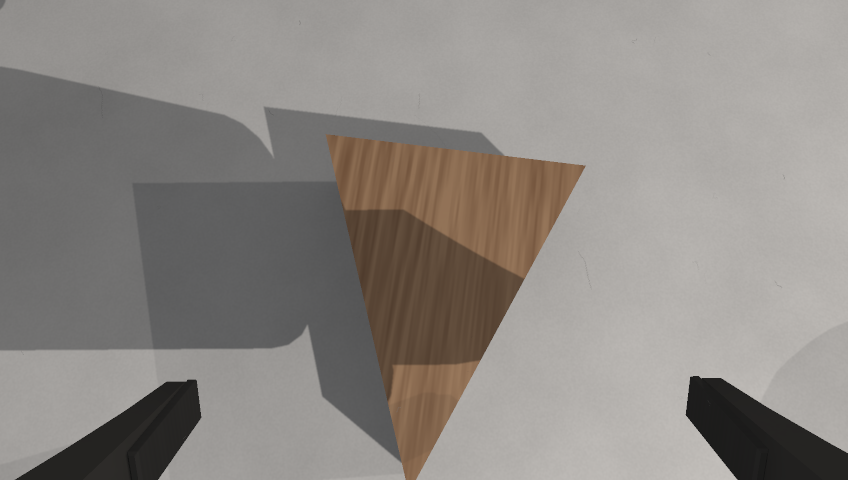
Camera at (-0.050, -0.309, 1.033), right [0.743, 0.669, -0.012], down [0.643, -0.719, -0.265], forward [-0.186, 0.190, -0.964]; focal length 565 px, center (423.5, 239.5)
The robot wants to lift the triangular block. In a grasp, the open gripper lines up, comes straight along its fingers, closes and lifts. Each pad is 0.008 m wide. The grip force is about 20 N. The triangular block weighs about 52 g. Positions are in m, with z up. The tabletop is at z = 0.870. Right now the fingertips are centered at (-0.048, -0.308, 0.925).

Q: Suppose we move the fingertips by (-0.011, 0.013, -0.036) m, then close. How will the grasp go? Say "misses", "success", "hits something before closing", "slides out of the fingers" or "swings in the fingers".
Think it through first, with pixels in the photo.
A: Open fingertips: (263, 326) and (617, 323)
Their height above the table: 0.019 m
Way in: clear.
The fingers overlap it by 0.018 m from their tips.
Width at the pads: 0.032 m
Once gripped, the pads press on it about 20° from head-on.
Weight: about 52 g
Center of mass: (439, 267)
The pads can hold that.
Answer: success

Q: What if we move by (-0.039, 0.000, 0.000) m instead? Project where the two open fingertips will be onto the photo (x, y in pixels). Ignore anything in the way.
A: (68, 260) and (522, 257)

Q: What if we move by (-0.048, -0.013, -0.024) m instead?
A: (64, 298) and (441, 296)
